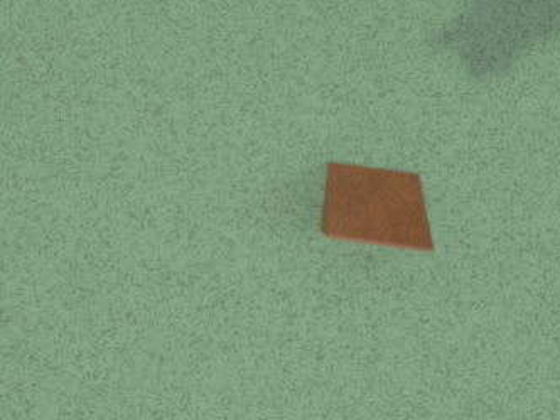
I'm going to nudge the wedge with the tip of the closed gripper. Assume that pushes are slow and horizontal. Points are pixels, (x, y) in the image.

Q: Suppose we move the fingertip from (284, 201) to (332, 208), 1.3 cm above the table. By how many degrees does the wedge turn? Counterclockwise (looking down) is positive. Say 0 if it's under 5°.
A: 0
